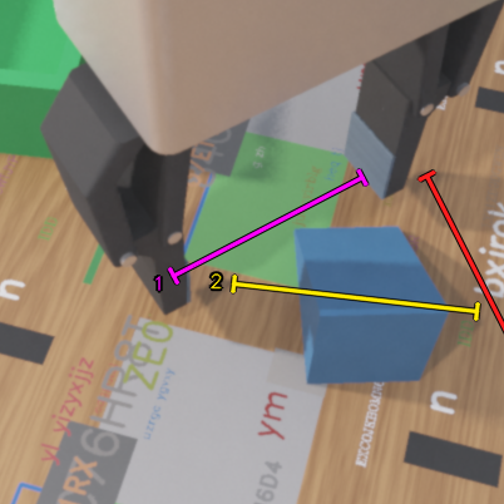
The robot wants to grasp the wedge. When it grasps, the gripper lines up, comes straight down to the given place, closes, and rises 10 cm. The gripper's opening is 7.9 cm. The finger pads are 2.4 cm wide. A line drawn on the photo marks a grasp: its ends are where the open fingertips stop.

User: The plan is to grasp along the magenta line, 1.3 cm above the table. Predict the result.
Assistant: A finger catches its edge, and pushes it aside.
